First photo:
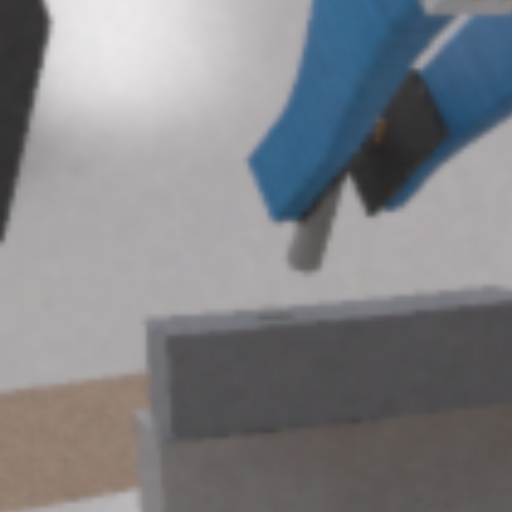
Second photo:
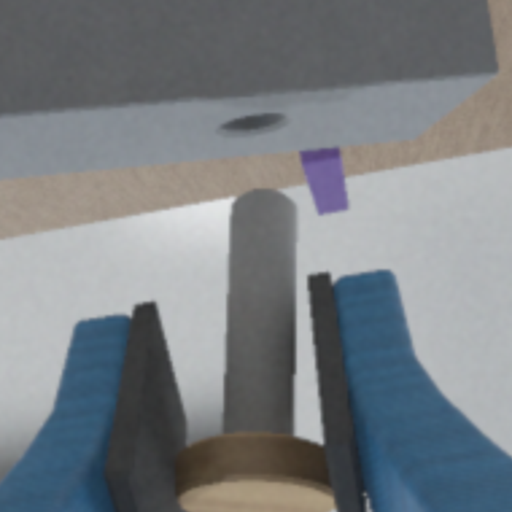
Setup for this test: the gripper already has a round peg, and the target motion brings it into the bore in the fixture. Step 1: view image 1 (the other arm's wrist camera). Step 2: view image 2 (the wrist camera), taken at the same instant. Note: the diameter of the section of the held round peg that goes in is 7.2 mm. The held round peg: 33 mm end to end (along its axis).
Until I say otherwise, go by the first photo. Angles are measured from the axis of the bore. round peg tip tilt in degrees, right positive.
-18

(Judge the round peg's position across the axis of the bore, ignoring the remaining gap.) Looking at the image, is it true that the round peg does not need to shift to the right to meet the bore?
Yes

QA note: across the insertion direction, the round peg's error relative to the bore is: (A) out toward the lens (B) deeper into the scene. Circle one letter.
A

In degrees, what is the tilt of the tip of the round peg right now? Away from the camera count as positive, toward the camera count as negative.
+13°
